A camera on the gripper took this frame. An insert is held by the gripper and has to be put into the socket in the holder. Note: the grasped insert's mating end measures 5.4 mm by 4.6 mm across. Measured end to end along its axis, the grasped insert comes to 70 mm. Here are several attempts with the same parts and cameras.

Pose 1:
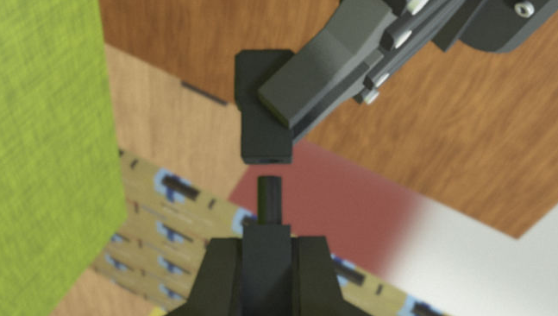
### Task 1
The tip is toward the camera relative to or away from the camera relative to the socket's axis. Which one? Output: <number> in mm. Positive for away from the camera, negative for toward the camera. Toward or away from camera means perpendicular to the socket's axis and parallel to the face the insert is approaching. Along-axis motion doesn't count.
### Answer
0.0

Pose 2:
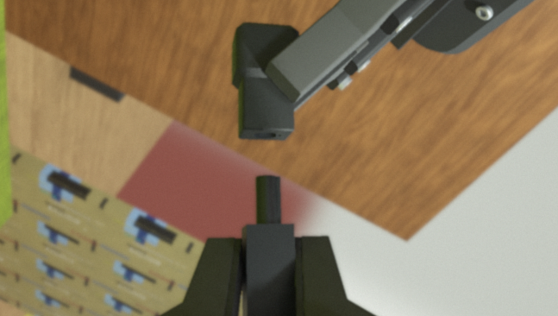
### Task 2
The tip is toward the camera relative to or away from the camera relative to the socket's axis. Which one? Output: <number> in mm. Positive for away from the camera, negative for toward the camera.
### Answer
2.1

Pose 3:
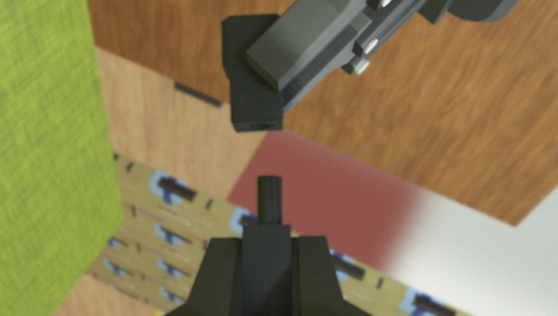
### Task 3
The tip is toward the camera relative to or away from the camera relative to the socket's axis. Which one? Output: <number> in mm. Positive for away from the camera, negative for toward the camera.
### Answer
2.6

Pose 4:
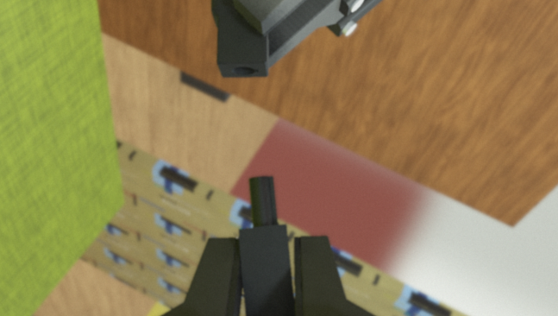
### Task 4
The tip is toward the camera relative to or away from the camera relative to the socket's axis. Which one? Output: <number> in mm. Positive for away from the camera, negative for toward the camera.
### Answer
-0.4

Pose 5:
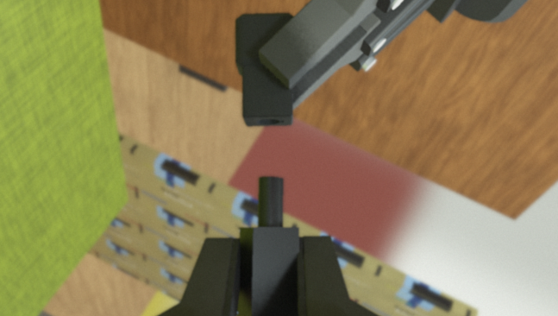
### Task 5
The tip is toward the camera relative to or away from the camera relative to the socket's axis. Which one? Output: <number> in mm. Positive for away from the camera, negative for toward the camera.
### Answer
-2.5
